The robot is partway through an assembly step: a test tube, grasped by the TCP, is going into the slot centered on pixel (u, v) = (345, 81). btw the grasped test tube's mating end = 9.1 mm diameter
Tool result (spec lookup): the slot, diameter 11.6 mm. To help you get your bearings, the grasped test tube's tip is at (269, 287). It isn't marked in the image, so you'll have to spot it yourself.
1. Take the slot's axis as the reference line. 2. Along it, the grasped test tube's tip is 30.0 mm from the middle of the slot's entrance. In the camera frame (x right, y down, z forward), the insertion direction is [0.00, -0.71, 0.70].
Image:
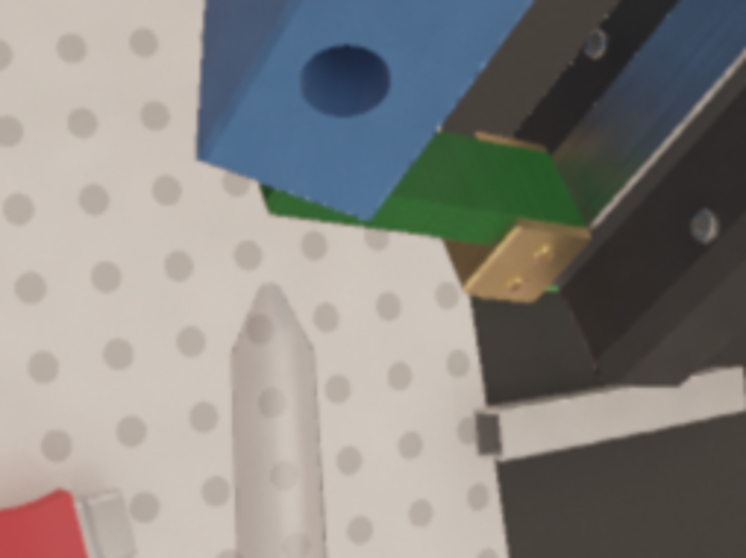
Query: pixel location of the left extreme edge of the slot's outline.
(299, 84)
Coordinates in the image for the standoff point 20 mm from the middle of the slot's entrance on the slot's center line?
(354, 190)
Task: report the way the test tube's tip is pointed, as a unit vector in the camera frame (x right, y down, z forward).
[-0.04, -0.87, 0.50]
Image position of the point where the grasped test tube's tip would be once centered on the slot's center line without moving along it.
(360, 253)
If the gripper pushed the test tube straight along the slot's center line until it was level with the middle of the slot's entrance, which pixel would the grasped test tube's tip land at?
(267, 114)
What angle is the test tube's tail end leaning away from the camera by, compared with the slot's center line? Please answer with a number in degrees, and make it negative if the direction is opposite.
15
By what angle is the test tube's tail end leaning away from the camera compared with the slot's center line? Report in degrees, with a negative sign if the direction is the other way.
15
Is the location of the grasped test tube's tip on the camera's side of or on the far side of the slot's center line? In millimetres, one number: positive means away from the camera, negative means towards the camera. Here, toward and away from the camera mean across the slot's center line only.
4.7
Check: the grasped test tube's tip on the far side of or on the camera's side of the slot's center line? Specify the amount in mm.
4.7 mm to the far side
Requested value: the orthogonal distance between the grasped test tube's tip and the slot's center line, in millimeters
11.1
